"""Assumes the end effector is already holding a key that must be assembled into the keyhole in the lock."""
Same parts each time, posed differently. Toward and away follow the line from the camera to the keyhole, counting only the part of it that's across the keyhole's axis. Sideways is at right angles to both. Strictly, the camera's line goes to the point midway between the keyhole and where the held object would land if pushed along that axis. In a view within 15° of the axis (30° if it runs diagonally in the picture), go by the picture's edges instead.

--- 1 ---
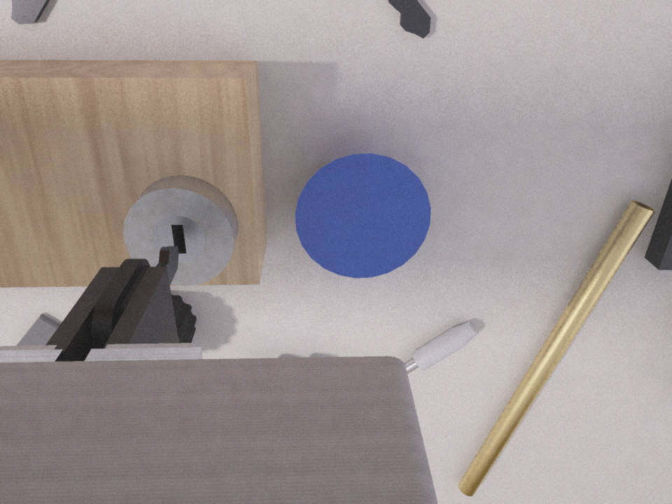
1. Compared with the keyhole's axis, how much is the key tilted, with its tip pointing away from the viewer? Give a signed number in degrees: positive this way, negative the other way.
0
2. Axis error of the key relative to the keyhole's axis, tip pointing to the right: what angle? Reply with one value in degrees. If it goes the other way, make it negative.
0
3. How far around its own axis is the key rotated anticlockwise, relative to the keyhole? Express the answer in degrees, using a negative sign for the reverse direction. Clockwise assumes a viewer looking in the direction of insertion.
0
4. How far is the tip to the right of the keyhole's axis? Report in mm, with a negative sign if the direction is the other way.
0.0
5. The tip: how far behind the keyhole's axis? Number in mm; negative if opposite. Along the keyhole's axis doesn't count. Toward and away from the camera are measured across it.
0.0
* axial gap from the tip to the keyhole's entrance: 6.5 mm

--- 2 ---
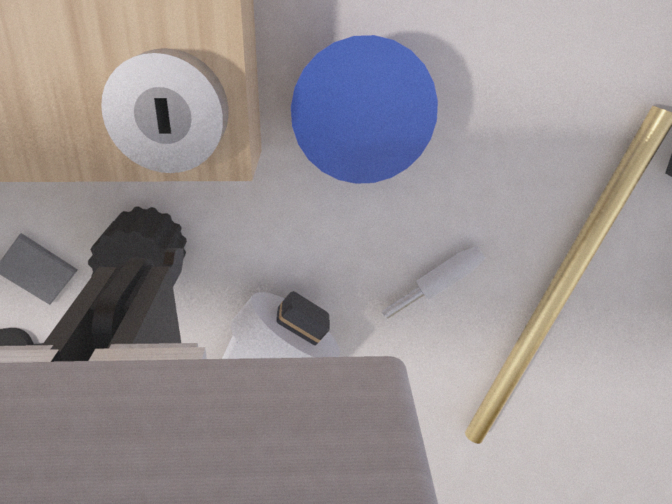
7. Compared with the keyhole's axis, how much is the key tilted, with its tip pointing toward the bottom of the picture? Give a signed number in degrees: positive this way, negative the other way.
1
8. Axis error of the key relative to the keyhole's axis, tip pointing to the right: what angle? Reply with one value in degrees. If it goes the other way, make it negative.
2
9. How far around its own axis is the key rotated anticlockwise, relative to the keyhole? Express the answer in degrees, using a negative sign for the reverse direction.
-3
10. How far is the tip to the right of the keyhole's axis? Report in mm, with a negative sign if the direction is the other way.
1.5
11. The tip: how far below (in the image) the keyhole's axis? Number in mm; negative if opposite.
33.7
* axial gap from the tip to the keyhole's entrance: 8.9 mm

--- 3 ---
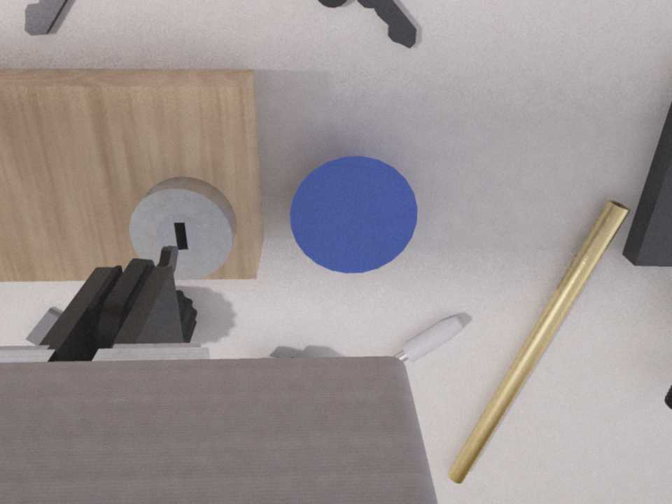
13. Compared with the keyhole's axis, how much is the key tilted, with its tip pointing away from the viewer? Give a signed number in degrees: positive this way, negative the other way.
0
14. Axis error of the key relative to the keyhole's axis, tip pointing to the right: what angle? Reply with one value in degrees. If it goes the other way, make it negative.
0
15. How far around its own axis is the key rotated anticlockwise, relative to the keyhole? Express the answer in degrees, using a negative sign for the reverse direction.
-7
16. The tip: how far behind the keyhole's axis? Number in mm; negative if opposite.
-4.6
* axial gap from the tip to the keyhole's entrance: 16.8 mm

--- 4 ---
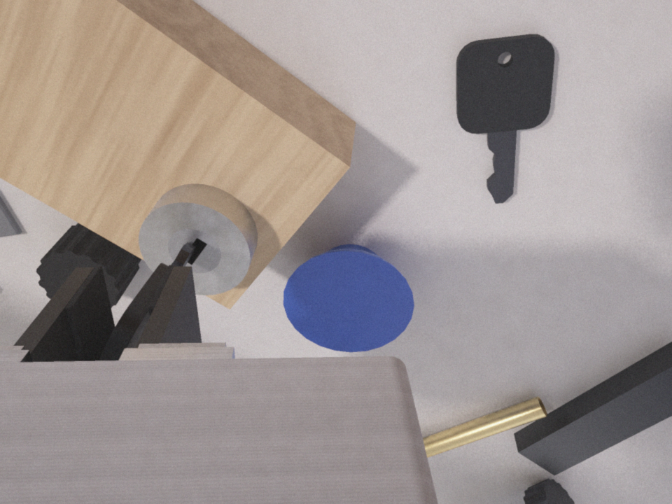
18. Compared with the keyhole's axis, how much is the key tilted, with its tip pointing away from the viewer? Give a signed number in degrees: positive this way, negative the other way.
5
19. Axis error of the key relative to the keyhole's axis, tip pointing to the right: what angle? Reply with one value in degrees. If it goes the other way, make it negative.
3
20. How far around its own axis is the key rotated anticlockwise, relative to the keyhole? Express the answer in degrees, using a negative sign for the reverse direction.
8
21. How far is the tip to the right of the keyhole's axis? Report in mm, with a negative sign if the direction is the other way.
-1.5
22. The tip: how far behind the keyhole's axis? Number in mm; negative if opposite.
-0.7
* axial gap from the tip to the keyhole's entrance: 0.3 mm

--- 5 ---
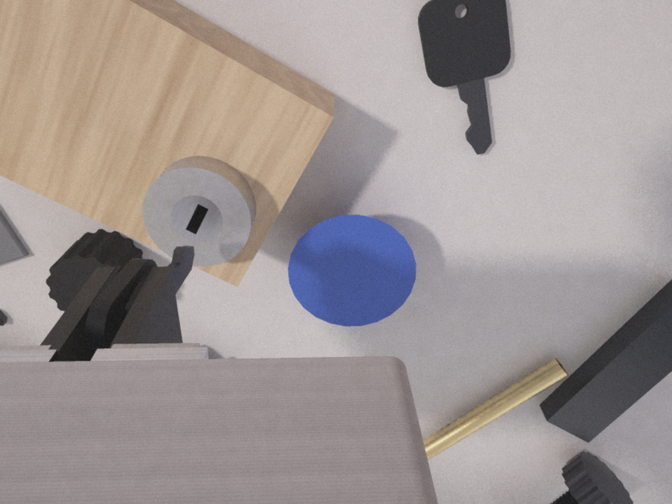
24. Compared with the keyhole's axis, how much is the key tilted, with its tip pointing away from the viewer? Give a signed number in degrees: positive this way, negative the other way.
-2
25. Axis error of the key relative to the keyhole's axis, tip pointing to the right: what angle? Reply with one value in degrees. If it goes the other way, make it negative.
4
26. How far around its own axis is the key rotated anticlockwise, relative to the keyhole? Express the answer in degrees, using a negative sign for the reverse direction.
27
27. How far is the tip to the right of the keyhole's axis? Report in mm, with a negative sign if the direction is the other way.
2.2
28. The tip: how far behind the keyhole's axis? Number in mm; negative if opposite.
3.8
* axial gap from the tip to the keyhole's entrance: 9.8 mm

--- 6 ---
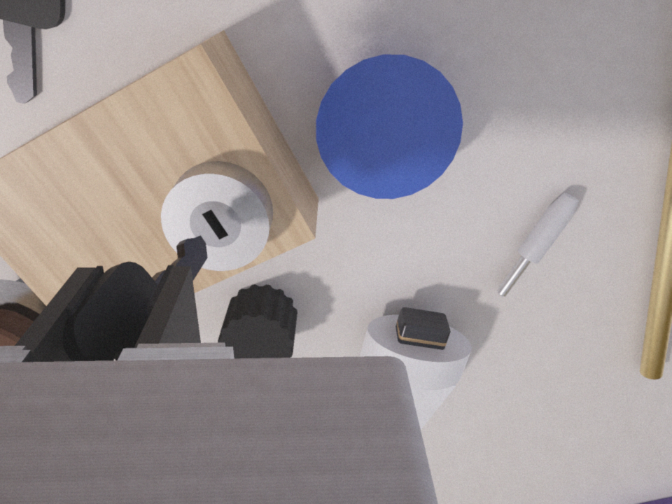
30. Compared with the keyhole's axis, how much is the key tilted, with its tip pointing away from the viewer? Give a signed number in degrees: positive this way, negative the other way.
-9
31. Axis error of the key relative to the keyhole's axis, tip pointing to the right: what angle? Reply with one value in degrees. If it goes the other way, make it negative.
5
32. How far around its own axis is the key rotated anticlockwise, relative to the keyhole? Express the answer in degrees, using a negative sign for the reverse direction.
-1
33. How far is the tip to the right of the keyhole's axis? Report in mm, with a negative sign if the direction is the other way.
-2.0
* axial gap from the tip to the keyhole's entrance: 9.9 mm

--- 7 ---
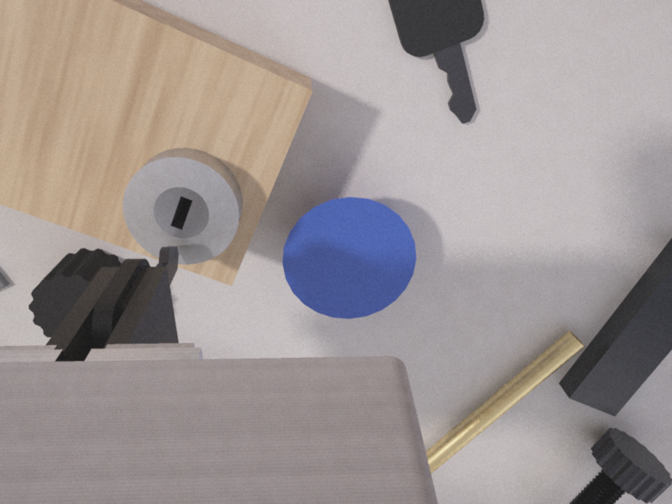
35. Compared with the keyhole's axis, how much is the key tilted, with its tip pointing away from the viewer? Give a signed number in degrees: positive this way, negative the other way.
-4
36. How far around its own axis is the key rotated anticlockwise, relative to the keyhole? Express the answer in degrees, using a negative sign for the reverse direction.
24
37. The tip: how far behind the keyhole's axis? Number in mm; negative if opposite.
9.2
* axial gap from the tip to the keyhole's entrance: 2.7 mm

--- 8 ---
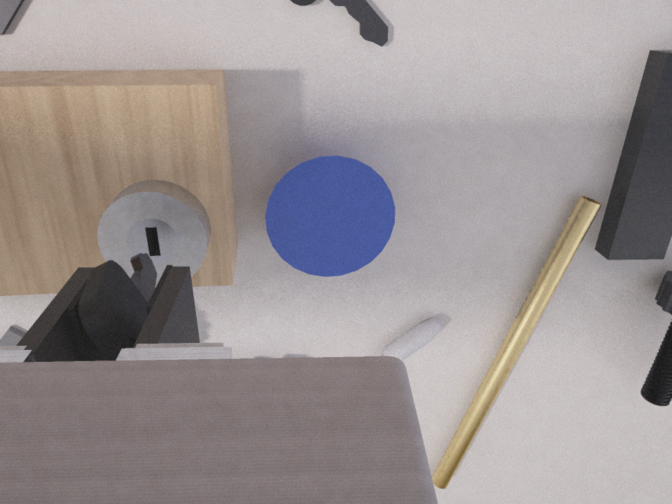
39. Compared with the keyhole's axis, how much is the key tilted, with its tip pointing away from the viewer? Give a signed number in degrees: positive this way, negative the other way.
6
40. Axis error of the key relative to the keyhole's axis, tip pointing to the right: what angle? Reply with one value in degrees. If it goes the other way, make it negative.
-5
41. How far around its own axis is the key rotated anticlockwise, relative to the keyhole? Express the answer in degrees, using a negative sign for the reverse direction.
24
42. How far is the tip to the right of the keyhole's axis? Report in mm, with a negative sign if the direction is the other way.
0.0
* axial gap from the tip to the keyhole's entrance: 10.7 mm
